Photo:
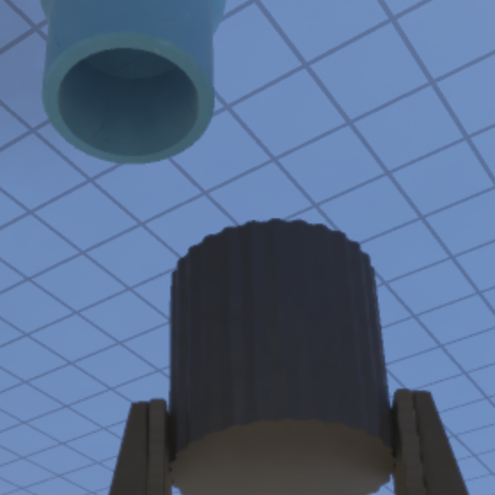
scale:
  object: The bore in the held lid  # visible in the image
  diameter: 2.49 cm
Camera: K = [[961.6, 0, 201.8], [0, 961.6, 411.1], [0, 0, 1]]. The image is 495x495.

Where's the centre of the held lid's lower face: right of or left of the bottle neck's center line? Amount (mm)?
right, 20.1 mm
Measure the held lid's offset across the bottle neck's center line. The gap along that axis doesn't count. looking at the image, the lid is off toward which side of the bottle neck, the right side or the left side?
the right side
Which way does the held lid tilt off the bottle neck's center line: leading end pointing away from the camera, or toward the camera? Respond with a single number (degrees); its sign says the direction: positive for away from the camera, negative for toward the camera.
0
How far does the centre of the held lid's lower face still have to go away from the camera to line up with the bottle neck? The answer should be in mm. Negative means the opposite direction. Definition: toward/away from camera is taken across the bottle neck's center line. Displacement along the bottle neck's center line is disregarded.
-14.9
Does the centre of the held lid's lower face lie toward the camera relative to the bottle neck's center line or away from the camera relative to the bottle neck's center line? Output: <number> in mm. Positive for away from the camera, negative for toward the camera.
14.9
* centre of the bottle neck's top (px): (128, 105)
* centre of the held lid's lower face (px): (271, 285)
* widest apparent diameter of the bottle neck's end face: 166 px
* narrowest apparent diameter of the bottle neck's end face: 126 px
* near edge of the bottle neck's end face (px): (122, 37)
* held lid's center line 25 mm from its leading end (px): (280, 439)
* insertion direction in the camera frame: [-0.01, -0.87, 0.49]
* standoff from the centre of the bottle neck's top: 20.6 mm
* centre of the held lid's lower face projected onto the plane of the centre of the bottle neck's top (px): (265, 177)
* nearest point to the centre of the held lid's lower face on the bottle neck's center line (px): (124, 218)
